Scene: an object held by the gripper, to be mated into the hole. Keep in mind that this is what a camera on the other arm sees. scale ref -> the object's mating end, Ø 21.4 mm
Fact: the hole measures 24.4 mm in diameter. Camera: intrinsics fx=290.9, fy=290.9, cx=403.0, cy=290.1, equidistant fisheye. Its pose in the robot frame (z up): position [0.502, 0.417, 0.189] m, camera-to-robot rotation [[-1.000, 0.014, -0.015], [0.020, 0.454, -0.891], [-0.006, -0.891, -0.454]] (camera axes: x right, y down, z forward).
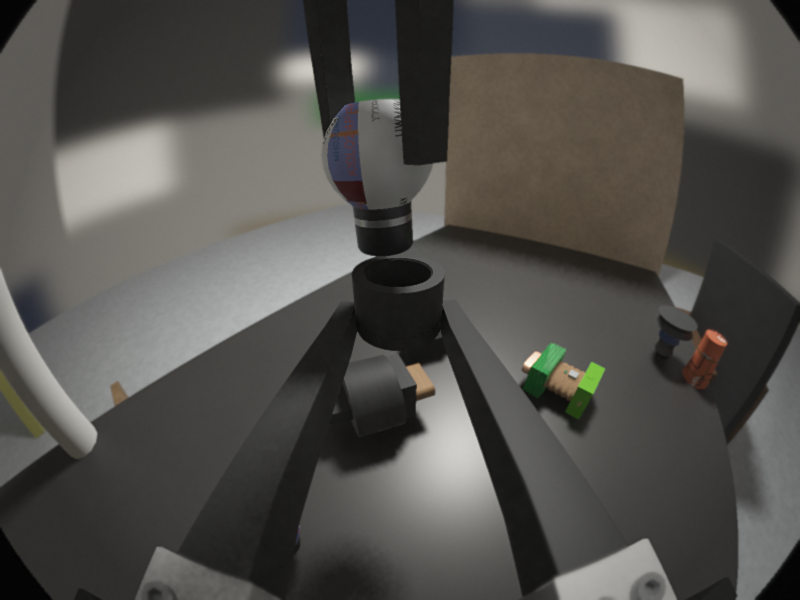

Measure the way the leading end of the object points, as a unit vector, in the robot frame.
[-0.05, -0.07, -1.00]
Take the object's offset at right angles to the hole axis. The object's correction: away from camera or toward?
Toward the camera.
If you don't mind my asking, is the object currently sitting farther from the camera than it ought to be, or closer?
farther
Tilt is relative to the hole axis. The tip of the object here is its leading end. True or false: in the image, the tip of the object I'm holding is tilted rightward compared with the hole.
True
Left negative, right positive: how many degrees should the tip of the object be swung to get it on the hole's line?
-3°
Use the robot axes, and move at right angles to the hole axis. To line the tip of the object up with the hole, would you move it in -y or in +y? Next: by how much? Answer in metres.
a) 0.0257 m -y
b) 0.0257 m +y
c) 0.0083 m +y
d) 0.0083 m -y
c
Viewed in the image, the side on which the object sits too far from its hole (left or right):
Left
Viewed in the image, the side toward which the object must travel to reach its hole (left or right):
Right
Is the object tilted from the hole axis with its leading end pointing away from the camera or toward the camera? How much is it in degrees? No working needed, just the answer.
Away, 3°
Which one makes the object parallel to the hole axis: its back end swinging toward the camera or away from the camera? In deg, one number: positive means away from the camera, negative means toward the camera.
3
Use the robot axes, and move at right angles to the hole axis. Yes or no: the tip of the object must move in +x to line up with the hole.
No
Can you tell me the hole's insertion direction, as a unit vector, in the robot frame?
[0.00, -0.02, -1.00]
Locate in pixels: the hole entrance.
(398, 270)
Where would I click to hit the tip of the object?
(385, 245)
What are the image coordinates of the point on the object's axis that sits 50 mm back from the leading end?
(374, 112)
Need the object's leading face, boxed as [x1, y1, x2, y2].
[359, 236, 411, 256]
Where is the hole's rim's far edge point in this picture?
(397, 258)
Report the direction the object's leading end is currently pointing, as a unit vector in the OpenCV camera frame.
[0.06, 0.86, 0.51]
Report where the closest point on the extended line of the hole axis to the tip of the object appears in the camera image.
(398, 253)
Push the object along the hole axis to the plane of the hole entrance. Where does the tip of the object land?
(386, 262)
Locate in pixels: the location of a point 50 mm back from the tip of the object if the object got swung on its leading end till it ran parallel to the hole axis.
(383, 112)
